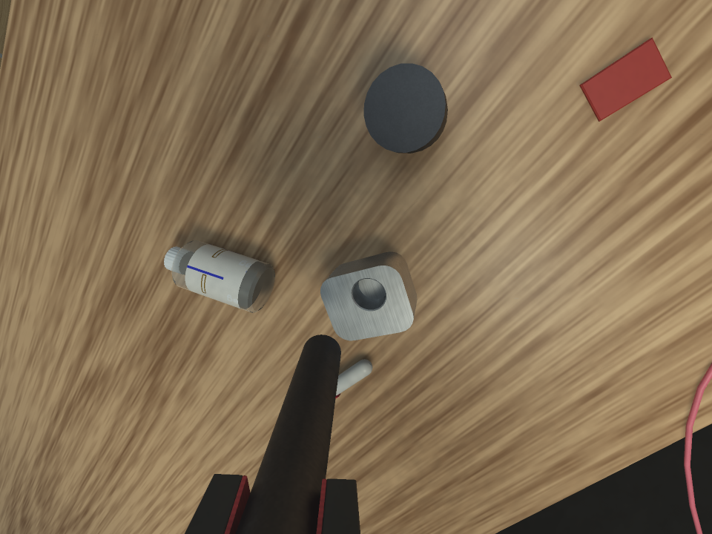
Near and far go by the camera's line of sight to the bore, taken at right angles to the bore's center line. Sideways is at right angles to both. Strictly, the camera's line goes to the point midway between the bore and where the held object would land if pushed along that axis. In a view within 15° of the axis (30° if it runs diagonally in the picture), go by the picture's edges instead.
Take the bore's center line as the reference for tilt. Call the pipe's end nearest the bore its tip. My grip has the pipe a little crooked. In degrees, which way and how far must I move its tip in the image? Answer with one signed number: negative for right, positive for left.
-9°
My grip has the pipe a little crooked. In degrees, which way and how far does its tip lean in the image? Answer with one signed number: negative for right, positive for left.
9°
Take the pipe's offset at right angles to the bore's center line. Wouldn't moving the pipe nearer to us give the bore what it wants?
Yes
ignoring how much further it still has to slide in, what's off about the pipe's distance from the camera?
it's too far
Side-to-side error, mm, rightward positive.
-7 mm
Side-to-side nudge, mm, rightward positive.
7 mm
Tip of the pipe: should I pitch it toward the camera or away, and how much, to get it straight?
Toward, 12°
